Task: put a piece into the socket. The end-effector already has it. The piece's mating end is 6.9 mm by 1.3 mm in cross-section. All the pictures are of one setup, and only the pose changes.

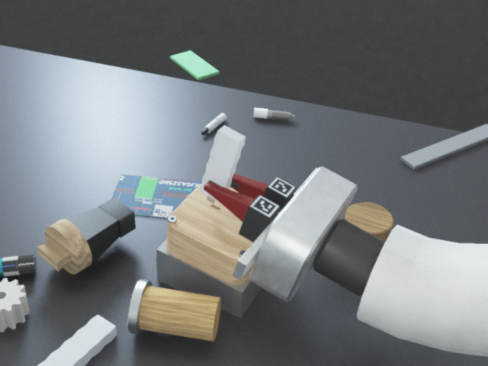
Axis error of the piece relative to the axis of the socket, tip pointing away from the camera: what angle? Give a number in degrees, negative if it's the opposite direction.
-2
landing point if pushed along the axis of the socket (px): (209, 207)
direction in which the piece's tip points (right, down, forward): [-0.27, 0.75, 0.60]

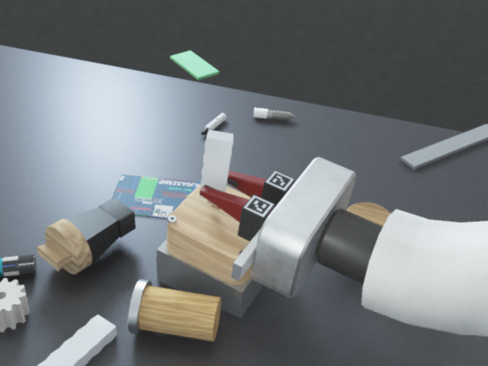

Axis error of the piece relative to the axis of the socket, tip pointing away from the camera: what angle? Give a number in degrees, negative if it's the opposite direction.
0
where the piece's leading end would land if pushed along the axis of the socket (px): (211, 206)
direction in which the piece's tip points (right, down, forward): [-0.12, 0.76, 0.64]

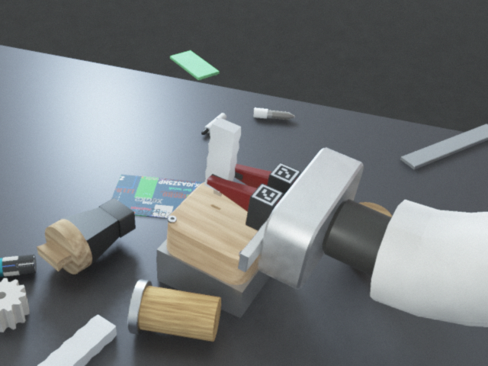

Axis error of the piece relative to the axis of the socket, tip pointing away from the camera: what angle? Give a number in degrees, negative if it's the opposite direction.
0
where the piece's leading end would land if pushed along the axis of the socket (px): (215, 207)
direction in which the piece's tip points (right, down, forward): [-0.12, 0.76, 0.64]

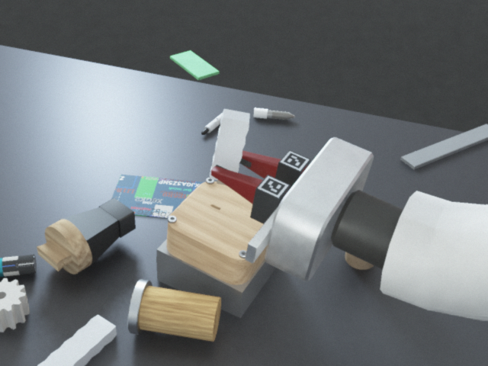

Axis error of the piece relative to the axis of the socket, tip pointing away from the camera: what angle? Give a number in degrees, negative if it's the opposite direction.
3
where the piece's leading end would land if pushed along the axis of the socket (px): (217, 210)
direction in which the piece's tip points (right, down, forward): [-0.18, 0.71, 0.68]
